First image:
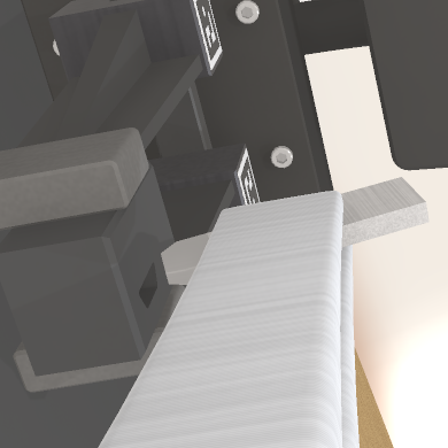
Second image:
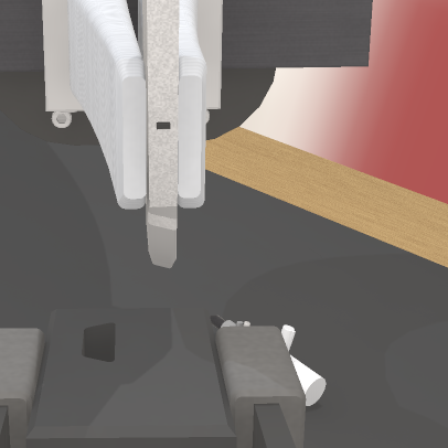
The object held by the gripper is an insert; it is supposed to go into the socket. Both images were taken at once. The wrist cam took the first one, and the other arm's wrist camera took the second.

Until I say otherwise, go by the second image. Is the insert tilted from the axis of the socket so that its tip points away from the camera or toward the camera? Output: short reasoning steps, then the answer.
If it were straight, the insert would be seen about 70° from end-on
It's seen about 52° from end-on
Its back end leans 70 - 52 = 18° toward the camera, so its tip points away from the camera
=> Away

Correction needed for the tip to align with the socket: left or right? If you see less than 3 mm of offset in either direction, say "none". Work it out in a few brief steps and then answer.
Tip at (160, 251), socket at (98, 341)
Gap along the axis ≈ 6.6 mm
Pushed straight in, it lands at (160, 301)
Its miss has a component of 61.9 px right
Scale that way ≈ 8.54 px/mm
Offset = 61.9 / 8.54 = 7.2 mm
=> Left

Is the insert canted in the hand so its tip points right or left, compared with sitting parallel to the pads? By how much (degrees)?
Right, 1°

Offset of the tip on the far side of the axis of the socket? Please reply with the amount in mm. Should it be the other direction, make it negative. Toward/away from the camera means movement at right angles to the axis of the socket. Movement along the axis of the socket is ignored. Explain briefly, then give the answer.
The second image: tip at (160, 251), socket at (98, 341)
The first image: tip at (165, 270), socket at (149, 286)
Let g be the gap along the axis, d the offset away from the second image's camera, and s the offset to the right in the second image
s ≈ 7.2 mm
In the second image it looks 10.5 mm out along the axis: 0.9 g + 0.44 d - 0.02 s = 10.5
In the first image it looks 2.3 mm out along the axis: 0.95 g - 0.28 d - 0.14 s = 2.3
Solving: g = 6.6 mm, d = 10.6 mm
=> 10.6

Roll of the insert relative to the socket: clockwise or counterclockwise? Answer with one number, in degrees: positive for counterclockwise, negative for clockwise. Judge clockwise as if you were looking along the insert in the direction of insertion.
1

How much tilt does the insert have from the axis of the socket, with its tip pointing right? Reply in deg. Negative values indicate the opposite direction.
1
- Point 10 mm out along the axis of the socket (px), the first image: (216, 276)
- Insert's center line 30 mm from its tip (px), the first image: (378, 209)
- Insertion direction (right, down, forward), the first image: [-0.98, 0.17, 0.08]
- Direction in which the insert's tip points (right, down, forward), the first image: [-0.94, 0.26, -0.22]
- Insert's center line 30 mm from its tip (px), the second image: (159, 19)
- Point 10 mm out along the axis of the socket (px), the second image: (97, 257)
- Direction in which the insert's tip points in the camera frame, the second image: [0.03, 0.83, 0.55]
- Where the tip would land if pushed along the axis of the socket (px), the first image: (117, 277)

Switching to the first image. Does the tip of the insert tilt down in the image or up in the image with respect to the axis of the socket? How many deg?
Down, 7°

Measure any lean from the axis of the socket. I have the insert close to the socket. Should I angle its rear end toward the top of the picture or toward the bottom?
Bottom

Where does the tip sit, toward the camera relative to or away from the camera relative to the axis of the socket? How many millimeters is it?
Toward, 12.8 mm

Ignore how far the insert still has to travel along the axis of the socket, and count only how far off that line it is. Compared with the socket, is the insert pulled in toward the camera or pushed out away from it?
Pulled in

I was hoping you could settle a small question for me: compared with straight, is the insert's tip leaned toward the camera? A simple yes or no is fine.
Yes
